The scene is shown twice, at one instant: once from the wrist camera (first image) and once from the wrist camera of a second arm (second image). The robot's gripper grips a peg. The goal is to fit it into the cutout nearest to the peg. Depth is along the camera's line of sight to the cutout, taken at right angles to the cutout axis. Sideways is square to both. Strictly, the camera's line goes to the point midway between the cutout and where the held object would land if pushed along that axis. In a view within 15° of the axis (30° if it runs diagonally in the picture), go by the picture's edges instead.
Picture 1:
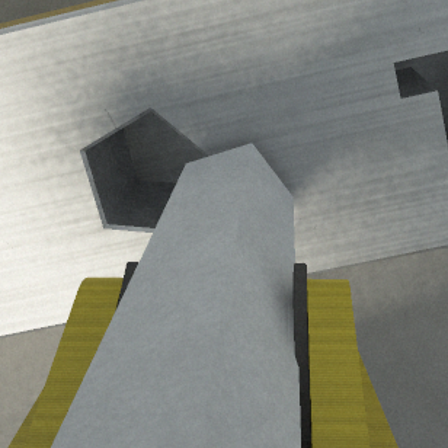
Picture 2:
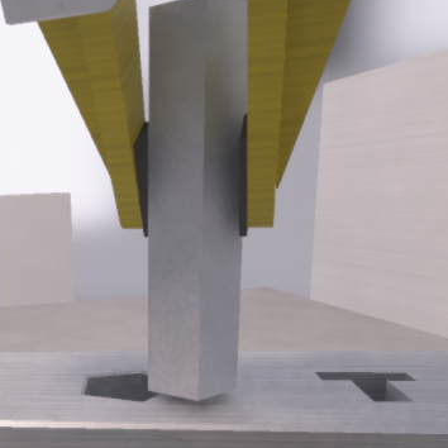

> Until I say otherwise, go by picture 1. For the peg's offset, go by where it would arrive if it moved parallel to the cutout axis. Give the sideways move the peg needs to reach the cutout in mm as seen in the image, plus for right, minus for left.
-14.2 mm
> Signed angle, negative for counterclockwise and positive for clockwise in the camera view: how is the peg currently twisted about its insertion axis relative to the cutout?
13°
